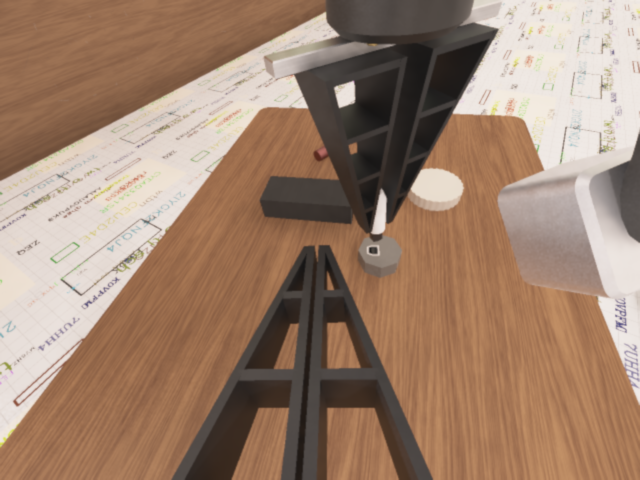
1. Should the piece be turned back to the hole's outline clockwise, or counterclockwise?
clockwise
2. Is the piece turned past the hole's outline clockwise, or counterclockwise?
counterclockwise
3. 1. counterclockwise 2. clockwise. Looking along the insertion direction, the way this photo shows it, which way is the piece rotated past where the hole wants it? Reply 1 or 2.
1
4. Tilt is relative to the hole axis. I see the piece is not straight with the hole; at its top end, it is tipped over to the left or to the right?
It is tipped to the left.
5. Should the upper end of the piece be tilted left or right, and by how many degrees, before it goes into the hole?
Right, 3 degrees
